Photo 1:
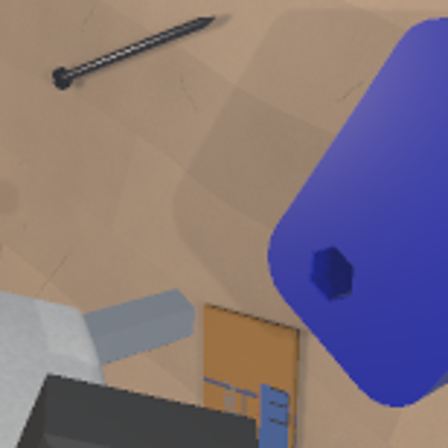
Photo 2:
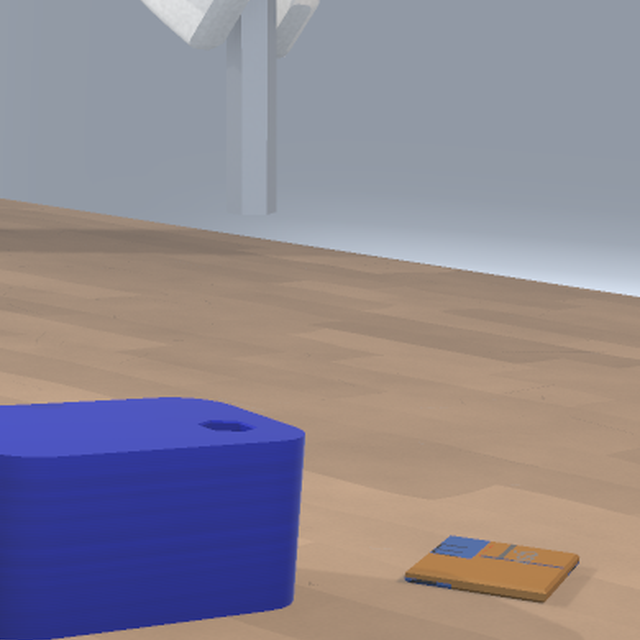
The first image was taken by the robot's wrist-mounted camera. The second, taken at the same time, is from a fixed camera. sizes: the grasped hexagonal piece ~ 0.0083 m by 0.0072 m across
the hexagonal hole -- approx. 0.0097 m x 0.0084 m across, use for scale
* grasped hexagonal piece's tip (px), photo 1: (175, 315)
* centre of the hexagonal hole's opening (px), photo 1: (331, 274)
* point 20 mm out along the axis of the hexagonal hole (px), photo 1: (258, 301)
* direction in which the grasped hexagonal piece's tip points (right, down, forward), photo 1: [0.75, -0.22, 0.62]
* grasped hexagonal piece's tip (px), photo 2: (251, 212)
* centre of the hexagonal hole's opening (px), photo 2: (227, 425)
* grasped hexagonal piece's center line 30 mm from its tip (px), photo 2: (251, 28)
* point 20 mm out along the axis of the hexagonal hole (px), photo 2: (234, 310)
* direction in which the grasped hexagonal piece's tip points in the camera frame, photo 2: [-0.01, 0.97, 0.23]
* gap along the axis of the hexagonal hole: 36.8 mm
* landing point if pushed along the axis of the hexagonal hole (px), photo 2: (237, 428)
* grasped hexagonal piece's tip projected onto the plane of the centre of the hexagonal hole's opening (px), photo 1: (319, 263)
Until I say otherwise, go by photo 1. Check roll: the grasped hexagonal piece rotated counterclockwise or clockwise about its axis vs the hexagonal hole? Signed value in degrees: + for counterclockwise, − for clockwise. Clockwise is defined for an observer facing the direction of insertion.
4.0
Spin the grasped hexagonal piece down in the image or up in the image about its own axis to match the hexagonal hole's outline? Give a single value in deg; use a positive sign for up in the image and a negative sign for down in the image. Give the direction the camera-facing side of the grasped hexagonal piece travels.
-4.0
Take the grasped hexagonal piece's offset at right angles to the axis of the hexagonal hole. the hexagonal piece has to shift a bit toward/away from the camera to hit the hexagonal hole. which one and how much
toward, 1.5 mm
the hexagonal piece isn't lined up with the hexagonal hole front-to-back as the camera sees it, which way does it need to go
forward, toward the camera
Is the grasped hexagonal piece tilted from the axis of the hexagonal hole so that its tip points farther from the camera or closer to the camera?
farther
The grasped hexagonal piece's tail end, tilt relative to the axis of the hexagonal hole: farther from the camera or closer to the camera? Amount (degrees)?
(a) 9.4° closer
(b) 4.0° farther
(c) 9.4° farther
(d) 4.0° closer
d
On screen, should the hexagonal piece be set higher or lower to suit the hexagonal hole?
lower
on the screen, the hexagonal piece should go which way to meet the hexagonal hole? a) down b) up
a
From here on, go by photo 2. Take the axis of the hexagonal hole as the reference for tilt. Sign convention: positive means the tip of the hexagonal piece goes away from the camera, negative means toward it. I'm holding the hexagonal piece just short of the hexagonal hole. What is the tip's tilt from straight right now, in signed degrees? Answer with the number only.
2.4
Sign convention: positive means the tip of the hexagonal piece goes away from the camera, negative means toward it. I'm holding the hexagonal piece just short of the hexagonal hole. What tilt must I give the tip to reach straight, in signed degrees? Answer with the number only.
-2.4
